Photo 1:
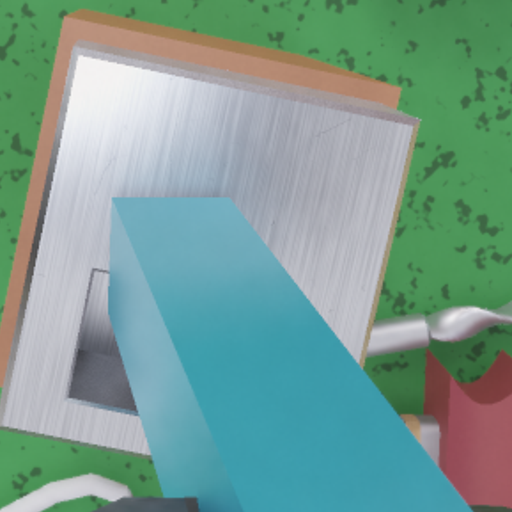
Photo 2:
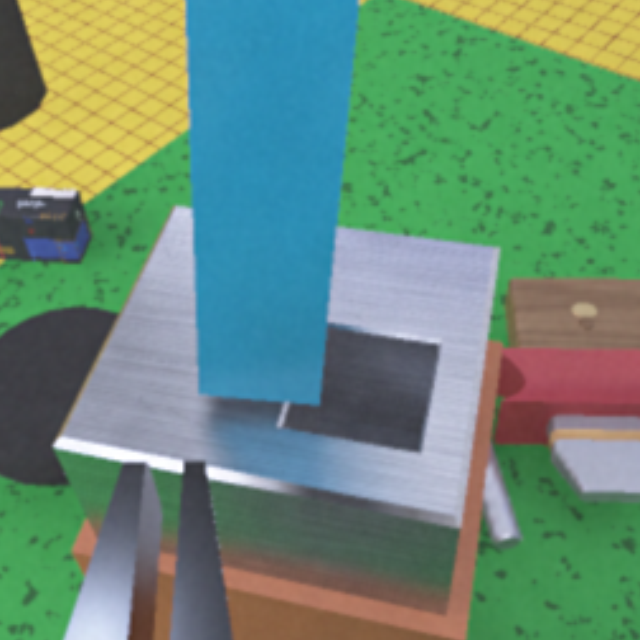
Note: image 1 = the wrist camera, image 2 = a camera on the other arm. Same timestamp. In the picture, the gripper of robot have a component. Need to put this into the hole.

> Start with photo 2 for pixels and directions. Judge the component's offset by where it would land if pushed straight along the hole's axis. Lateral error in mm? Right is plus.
-14 mm

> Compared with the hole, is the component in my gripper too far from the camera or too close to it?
It's too far from the camera.

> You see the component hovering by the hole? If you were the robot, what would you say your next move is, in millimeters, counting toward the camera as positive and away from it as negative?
+4 mm

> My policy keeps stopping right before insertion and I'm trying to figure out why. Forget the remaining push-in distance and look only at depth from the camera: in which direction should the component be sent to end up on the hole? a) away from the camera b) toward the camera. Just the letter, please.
b

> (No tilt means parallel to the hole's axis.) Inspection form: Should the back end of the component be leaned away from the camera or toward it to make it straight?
The back end should be leaned 6° toward the camera.

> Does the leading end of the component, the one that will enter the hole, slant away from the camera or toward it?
toward

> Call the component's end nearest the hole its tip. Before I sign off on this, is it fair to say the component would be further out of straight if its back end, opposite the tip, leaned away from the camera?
Yes

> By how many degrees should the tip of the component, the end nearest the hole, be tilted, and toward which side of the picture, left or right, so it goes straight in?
6° to the right

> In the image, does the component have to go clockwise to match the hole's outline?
Yes.

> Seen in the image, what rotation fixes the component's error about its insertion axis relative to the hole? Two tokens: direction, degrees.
clockwise 10

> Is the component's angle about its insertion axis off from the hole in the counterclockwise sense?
Yes.
